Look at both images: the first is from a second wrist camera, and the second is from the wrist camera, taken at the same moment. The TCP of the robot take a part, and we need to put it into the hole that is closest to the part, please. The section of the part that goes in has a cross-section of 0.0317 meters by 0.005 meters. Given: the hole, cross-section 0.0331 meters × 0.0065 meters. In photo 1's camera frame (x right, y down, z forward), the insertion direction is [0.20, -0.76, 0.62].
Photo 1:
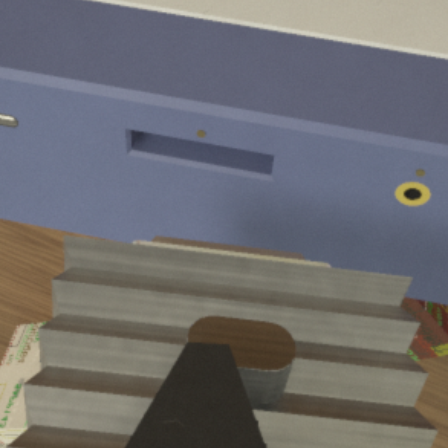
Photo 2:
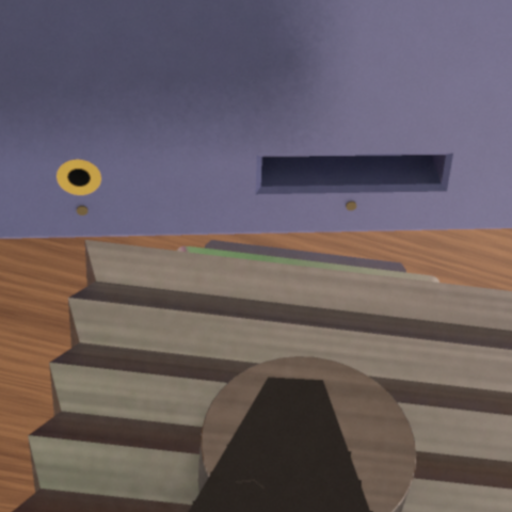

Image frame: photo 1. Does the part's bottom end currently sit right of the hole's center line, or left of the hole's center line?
right

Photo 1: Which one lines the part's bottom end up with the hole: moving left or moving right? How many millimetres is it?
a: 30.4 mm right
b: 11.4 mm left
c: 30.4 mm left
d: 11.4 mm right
b

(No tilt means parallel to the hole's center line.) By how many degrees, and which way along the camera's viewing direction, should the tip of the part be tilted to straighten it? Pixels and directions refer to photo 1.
8° toward the camera

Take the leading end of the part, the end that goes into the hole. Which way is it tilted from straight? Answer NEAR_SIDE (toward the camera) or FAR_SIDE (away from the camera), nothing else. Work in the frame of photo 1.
FAR_SIDE

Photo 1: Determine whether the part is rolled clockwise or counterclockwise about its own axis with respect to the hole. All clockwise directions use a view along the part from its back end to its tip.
clockwise

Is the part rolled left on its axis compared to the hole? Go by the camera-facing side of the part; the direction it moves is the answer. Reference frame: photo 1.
no

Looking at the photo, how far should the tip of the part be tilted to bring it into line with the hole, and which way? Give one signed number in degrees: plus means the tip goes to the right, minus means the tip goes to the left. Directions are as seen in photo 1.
7°

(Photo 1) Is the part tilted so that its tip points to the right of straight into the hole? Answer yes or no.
no

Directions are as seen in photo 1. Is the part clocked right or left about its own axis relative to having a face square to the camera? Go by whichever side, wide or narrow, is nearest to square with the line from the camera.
right
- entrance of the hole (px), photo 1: [200, 155]
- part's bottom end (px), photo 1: [227, 252]
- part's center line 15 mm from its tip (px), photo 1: [224, 308]
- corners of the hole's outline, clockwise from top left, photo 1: [129, 132], [273, 158], [270, 178], [130, 152]
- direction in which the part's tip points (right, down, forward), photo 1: [0.05, -0.70, 0.71]
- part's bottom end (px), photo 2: [304, 261]
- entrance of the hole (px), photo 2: [354, 173]
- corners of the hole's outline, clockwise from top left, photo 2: [262, 159], [447, 157], [442, 187], [261, 189]
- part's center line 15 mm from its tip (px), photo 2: [299, 334]
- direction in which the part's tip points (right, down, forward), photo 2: [0.05, -0.70, 0.71]
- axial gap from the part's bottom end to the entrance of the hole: 25.0 mm
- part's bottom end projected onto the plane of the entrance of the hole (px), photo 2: [291, 170]
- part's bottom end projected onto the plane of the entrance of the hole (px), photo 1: [249, 167]

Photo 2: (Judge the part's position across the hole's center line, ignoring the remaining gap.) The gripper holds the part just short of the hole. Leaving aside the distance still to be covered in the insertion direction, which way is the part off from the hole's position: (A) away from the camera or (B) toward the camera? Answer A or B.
B

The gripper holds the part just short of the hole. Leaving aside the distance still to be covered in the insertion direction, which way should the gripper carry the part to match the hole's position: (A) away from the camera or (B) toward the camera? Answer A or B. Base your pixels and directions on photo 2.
A
